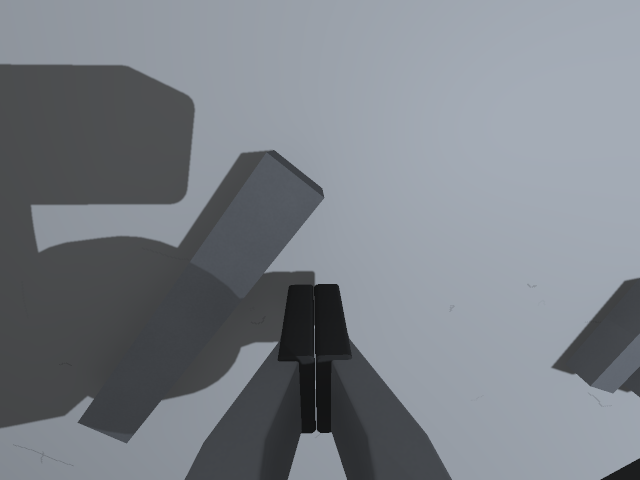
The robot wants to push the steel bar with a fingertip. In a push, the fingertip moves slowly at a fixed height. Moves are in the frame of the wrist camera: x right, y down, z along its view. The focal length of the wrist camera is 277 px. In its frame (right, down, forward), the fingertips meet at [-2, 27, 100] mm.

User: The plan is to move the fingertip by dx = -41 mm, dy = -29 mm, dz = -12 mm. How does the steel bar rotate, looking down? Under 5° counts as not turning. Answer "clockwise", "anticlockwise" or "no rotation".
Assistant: anticlockwise

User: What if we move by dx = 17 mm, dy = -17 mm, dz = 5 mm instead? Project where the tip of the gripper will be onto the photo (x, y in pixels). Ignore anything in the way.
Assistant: [358, 267]
